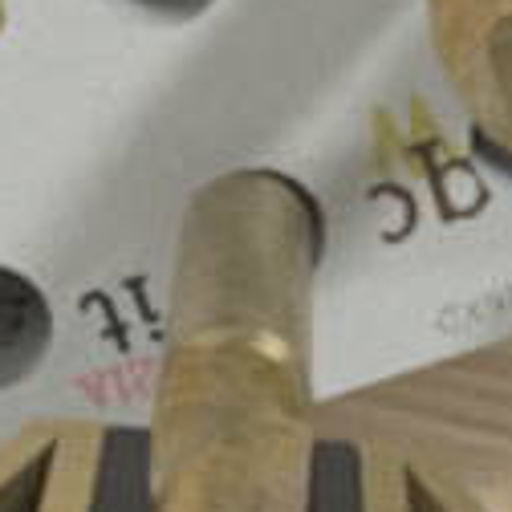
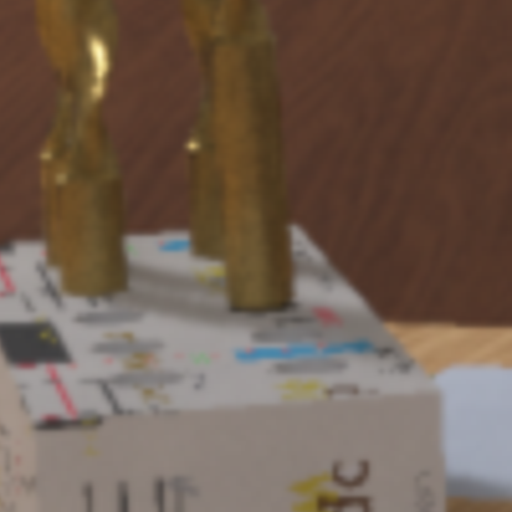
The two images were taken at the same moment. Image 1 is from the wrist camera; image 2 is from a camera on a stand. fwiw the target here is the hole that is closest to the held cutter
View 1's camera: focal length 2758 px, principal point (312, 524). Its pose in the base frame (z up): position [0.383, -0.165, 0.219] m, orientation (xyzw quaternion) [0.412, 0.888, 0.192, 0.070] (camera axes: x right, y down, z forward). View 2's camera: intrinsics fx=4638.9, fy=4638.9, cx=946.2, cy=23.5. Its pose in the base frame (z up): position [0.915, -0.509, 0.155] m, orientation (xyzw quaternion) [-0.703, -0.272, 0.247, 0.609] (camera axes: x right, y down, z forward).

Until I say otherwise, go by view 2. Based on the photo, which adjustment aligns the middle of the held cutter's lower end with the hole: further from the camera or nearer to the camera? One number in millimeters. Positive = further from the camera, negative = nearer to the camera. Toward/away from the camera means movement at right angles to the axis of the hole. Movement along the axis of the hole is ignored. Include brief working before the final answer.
View 2: leading end at (261, 305), hole at (264, 306)
View 1: leading end at (245, 234), hole at (258, 234)
Let g be the gap along the axis, d the offset away from view 2's camera, and s the offset to the right in view 2
s ≈ -0.3 mm
In view 2 it looks 0.2 mm out along the axis: 0.98 g + 0.19 d = 0.2
In view 1 it looks -0.9 mm across the axis (right is positive): 0.99 d + 0.15 s = -0.9
Solving: g = 0.4 mm, d = -0.9 mm
=> +0.9
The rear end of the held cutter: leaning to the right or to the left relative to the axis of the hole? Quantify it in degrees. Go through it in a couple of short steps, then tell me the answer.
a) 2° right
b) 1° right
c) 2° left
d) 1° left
Leading end at (261, 305)
30 mm back along its center line: (244, 86)
If it were straight, that would be at (254, 85)
The difference has a component of 9.9 px to the left
At about 7.56 px/mm, that's 9.9 / 7.56 = 1.3 mm
Its rear end leans asin(1.3 / 30) = 2° that way, so its leading end points to the right
=> c
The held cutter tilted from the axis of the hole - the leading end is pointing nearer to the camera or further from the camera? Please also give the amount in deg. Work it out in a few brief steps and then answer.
If it were straight, the held cutter would be seen about 79° from end-on
It's seen about 78° from end-on
Its rear end leans 79 - 78 = 1° nearer to the camera, so its leading end points further from the camera
=> 1° further
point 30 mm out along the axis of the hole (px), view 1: (266, 384)
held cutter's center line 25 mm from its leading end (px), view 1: (238, 341)
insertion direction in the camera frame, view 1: [-0.03, -0.40, 0.92]
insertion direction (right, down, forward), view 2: [0.02, 0.99, 0.14]
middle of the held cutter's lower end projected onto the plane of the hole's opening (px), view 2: (262, 308)
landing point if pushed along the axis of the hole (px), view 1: (245, 232)
